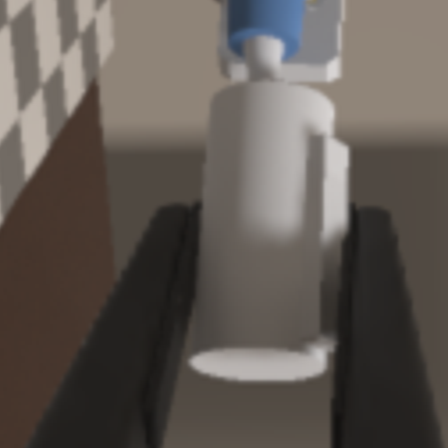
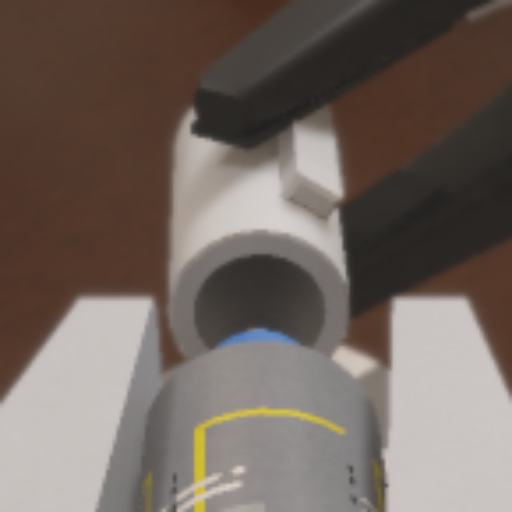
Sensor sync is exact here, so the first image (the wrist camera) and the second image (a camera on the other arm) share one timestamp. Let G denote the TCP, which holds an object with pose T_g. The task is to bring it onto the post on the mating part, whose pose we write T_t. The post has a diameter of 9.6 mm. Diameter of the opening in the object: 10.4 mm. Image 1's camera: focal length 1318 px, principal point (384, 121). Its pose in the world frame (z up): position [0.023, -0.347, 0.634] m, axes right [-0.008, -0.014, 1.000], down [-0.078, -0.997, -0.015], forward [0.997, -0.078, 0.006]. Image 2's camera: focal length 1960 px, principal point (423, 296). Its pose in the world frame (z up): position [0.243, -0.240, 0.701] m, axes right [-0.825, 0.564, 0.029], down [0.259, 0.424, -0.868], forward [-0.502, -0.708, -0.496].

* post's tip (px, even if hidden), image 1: (260, 87)
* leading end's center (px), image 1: (272, 105)
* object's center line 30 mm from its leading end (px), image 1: (258, 359)
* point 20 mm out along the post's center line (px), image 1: (251, 249)
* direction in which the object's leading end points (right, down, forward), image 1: [0.01, -0.91, 0.41]
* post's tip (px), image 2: (257, 344)
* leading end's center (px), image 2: (259, 313)
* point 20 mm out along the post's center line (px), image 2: (252, 231)
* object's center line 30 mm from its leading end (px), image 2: (252, 158)
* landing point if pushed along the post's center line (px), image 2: (260, 328)
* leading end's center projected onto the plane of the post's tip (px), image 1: (273, 86)
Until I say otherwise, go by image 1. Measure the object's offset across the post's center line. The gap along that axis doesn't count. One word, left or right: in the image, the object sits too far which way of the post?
right
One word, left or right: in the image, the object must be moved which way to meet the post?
left
